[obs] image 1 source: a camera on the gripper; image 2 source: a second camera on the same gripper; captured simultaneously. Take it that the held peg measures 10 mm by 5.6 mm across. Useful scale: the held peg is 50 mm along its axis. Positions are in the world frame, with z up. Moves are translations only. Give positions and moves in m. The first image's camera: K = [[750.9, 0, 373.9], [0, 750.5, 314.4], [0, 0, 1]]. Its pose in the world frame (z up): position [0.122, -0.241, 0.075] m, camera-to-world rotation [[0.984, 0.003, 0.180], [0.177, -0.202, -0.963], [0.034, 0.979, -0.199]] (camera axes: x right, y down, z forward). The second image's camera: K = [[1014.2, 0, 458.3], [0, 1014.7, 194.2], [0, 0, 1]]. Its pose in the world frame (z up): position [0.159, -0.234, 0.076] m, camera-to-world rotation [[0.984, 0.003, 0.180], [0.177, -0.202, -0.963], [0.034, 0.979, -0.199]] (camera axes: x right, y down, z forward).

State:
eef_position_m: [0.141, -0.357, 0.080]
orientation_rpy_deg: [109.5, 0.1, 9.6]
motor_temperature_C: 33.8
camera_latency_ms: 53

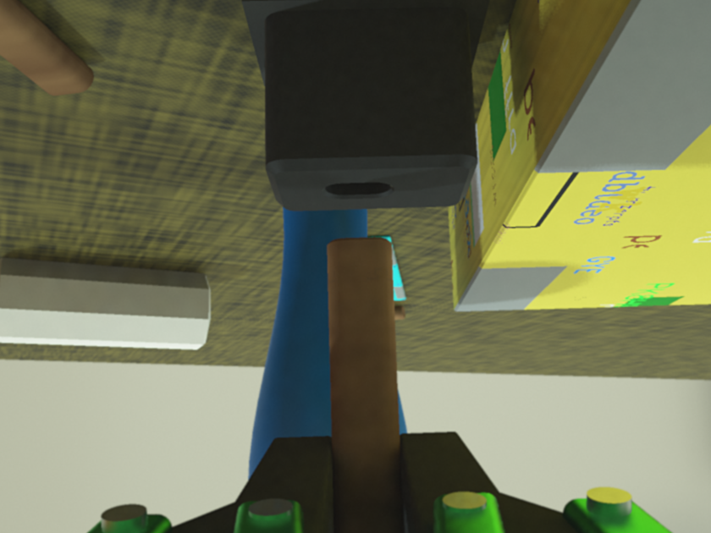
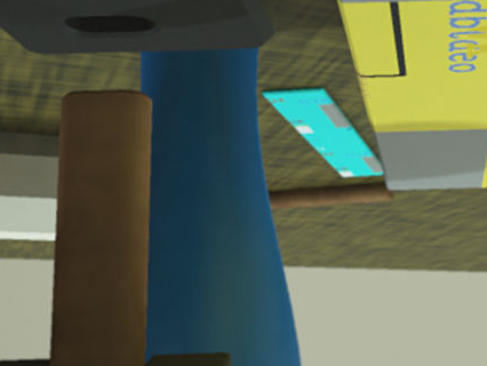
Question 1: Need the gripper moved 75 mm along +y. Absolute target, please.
[0.141, -0.282, 0.080]
